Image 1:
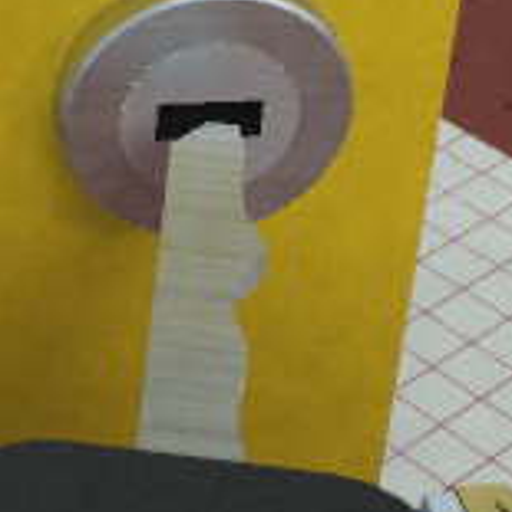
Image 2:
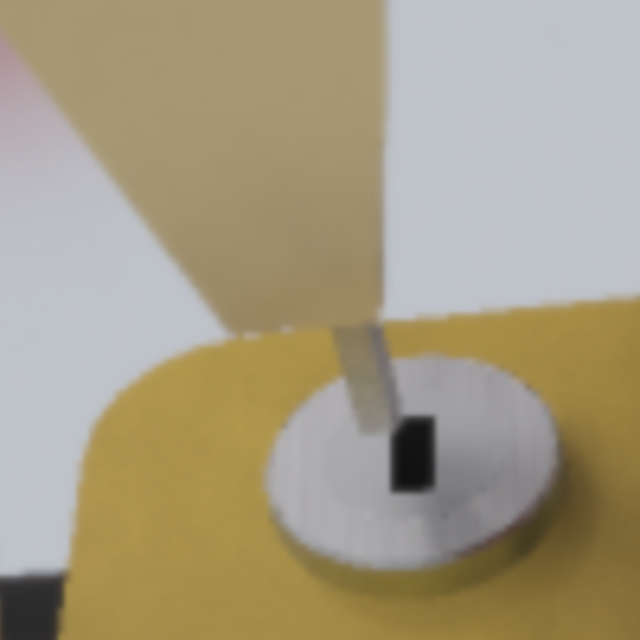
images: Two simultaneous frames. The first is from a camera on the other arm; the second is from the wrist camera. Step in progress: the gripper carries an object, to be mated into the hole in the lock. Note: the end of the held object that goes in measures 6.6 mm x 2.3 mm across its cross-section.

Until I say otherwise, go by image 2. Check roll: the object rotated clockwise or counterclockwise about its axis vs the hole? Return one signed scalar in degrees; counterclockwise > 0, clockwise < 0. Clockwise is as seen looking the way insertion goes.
-1

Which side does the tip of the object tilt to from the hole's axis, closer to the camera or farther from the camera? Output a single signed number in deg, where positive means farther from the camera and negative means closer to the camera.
14

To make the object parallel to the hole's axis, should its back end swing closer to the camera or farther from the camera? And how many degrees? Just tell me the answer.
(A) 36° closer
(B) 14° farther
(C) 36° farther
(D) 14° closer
B
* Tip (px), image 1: [221, 137]
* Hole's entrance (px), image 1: [209, 120]
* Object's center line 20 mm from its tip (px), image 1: [206, 327]
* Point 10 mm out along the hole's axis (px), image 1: [240, 207]
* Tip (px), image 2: [383, 415]
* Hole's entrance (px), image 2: [412, 454]
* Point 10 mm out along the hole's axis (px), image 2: [392, 348]
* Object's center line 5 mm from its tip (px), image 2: [372, 375]
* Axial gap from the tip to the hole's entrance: 4 mm
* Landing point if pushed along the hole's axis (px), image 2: [391, 457]
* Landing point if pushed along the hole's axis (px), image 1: [209, 103]

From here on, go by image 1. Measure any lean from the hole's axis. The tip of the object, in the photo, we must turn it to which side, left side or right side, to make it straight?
left

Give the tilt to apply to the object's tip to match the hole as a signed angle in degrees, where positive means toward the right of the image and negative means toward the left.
-13°

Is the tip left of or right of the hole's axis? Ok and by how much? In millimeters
0 mm

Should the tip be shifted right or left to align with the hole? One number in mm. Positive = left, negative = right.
0
